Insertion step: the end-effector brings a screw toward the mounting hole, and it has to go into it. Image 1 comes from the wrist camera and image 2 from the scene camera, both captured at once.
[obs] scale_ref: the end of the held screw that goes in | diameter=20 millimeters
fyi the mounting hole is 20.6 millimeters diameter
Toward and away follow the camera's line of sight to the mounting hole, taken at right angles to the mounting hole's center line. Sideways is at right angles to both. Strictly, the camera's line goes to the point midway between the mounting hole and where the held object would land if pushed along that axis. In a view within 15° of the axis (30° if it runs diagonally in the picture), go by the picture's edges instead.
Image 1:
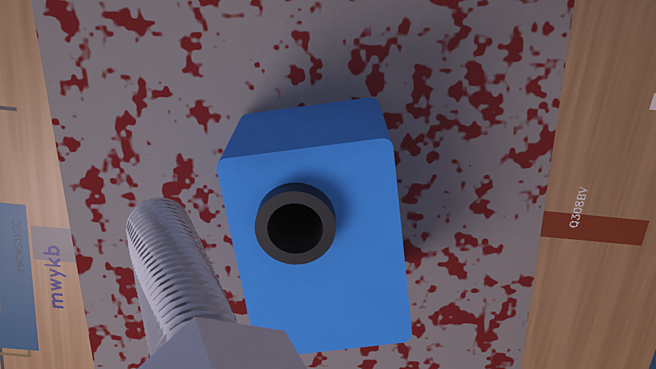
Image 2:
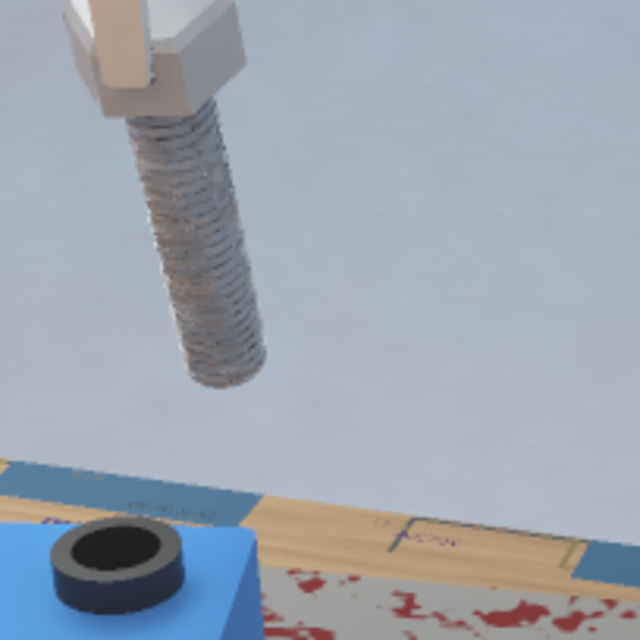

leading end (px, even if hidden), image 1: (158, 225)
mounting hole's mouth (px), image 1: (295, 228)
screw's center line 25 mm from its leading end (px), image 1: (168, 258)
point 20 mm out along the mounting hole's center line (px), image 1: (292, 254)
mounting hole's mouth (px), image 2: (115, 547)
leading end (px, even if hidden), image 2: (226, 360)
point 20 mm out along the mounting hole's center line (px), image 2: (106, 469)
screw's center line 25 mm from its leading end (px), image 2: (209, 283)
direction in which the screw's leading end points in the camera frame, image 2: [0.16, 0.68, 0.71]
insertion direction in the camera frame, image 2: [0.08, 0.90, 0.42]
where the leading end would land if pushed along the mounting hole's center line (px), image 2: (235, 469)
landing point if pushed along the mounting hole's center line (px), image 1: (179, 191)

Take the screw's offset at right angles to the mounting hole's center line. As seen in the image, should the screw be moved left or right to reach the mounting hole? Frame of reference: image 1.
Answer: Right

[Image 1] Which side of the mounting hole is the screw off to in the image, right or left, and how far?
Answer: Left, 44.0 mm

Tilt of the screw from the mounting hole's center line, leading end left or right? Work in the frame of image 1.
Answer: left

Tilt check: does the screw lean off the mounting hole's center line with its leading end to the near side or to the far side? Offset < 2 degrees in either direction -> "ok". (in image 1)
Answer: far side

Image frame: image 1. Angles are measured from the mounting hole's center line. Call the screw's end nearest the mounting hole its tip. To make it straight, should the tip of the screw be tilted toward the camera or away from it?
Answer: The tip should be tilted 10° toward the camera.
